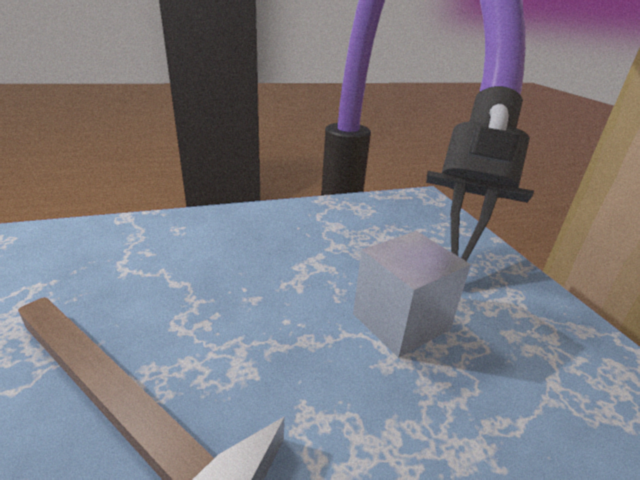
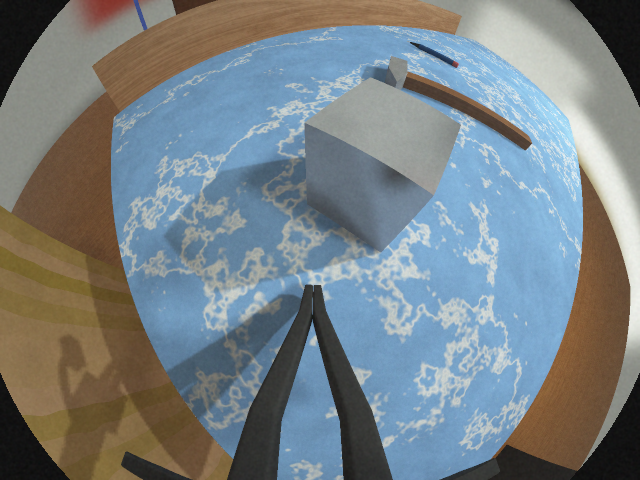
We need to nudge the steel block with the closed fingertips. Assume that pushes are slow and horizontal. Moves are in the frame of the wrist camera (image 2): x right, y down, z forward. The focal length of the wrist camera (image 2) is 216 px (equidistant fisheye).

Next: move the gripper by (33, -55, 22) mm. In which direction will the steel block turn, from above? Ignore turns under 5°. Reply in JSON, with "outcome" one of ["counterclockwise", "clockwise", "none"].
{"outcome": "none"}

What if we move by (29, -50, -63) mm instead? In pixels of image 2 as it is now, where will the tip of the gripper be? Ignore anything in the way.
(408, 165)

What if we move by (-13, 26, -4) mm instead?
(289, 336)
